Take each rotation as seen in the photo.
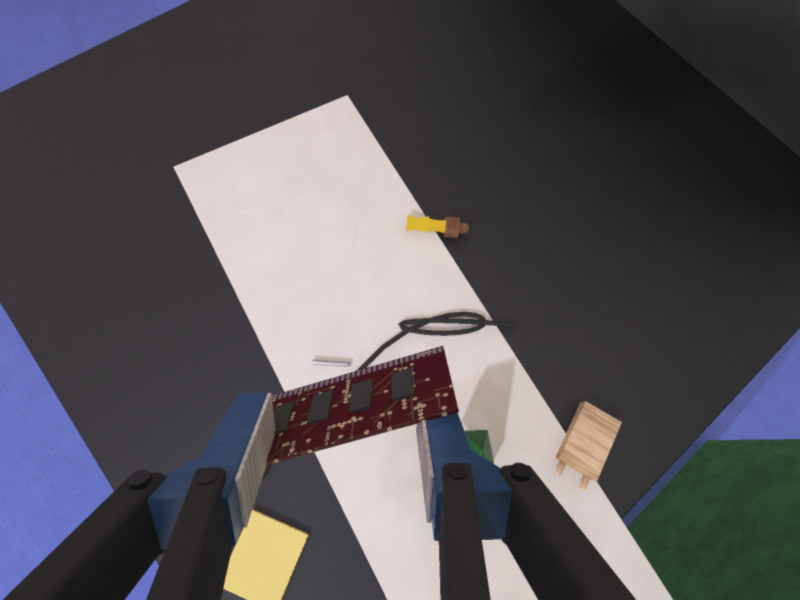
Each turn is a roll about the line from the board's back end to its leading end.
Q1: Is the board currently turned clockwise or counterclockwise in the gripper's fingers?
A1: Counterclockwise
